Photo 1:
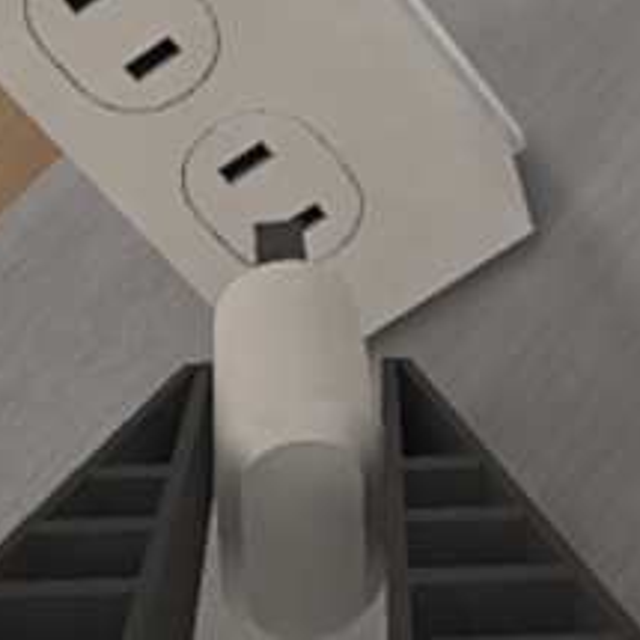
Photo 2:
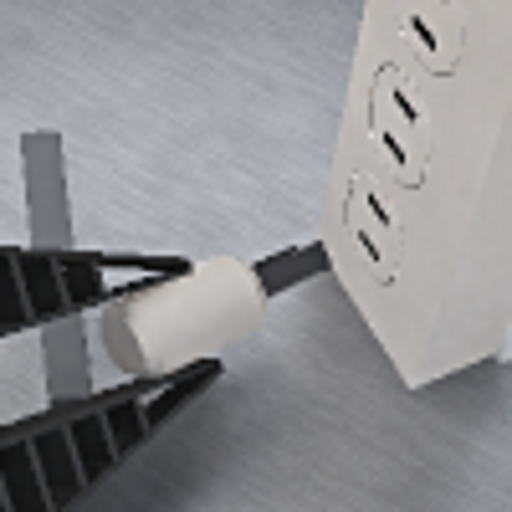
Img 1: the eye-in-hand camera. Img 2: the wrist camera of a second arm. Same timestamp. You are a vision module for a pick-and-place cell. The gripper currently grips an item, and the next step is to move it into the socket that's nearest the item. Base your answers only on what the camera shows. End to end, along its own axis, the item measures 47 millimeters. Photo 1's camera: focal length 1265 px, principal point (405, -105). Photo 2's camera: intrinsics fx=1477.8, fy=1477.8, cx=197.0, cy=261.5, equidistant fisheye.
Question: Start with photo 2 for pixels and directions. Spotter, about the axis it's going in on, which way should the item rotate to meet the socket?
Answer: Counterclockwise

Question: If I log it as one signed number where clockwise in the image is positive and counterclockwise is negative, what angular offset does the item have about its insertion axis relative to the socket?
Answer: 35.1°

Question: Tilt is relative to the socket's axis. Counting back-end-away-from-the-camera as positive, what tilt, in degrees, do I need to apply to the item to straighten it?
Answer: 2.5 degrees

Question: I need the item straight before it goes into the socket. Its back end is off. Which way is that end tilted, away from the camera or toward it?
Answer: Toward the camera.

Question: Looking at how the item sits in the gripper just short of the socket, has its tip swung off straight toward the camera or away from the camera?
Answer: Its tip has swung 2.5° away from the camera.

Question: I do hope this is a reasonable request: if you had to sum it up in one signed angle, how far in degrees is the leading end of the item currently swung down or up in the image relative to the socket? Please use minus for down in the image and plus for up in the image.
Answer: +4.6°

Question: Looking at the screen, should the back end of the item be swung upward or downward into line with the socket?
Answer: upward

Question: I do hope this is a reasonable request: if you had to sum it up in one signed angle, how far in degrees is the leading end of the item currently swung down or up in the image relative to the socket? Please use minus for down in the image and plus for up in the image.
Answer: +4.6°

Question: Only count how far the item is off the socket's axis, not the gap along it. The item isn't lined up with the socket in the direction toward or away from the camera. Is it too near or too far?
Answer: Too far

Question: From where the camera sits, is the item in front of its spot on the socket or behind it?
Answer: behind

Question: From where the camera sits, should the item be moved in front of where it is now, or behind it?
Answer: in front

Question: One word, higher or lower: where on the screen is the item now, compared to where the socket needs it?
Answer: lower
